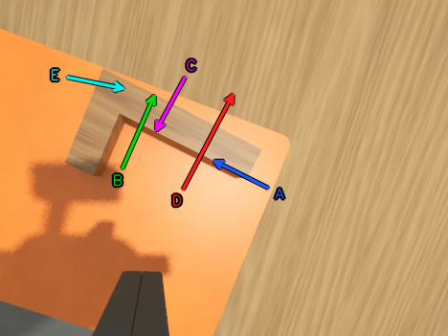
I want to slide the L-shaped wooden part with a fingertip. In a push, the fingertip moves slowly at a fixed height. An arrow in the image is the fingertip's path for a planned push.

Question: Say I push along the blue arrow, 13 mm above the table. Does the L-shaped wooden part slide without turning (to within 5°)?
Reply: Yes.
